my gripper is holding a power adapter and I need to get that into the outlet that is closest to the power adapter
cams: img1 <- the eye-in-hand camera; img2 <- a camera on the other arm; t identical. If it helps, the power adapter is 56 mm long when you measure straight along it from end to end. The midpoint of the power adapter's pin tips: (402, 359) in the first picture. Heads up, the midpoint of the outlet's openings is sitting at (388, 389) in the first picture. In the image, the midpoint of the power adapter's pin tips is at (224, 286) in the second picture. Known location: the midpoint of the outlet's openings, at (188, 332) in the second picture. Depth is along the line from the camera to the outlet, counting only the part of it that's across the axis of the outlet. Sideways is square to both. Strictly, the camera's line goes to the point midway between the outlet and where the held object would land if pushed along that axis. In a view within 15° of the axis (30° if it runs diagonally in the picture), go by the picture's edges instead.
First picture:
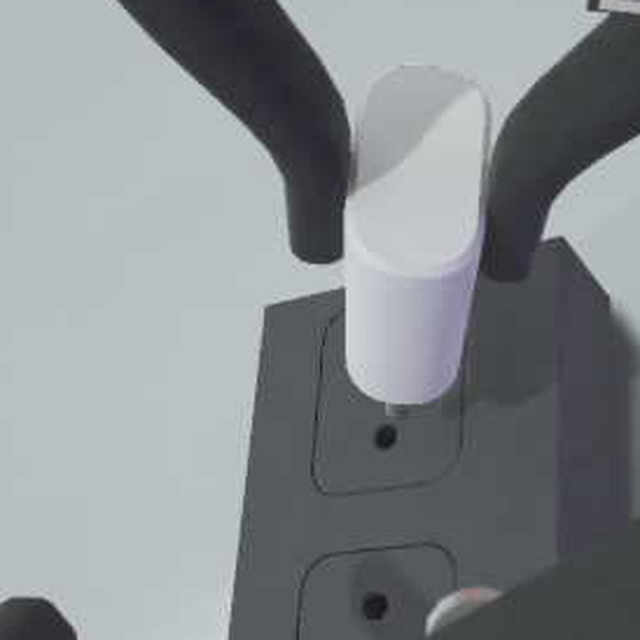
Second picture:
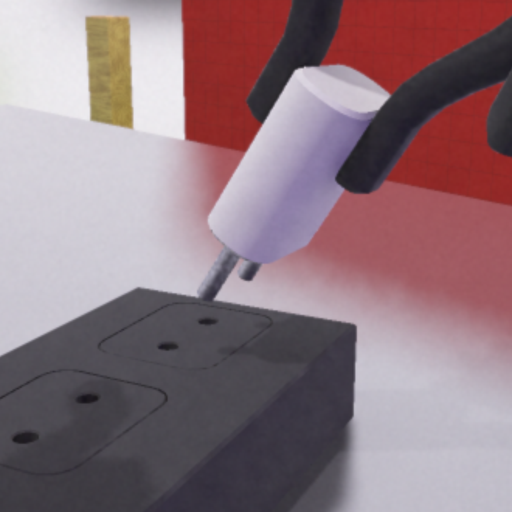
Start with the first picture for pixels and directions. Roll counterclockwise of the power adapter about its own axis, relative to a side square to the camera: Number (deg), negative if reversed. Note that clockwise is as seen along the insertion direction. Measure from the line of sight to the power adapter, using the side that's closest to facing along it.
0
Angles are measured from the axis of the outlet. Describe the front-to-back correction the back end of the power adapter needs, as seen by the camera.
Leaning away from the camera
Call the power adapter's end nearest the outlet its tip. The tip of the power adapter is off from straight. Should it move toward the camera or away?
toward
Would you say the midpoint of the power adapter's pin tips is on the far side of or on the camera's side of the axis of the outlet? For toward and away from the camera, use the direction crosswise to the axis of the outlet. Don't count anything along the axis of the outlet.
Camera's side
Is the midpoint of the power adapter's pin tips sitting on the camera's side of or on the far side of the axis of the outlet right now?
Camera's side
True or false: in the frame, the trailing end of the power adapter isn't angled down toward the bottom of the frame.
True
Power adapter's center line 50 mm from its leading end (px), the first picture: (418, 188)
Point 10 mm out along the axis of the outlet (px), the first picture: (360, 368)
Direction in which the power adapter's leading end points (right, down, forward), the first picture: [-0.07, 0.38, 0.92]
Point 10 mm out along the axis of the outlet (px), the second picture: (188, 294)
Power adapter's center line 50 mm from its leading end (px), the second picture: (336, 110)
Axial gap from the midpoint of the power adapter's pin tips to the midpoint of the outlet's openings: 14.6 mm
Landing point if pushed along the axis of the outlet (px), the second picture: (225, 344)
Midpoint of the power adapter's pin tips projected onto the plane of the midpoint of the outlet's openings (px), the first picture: (442, 392)
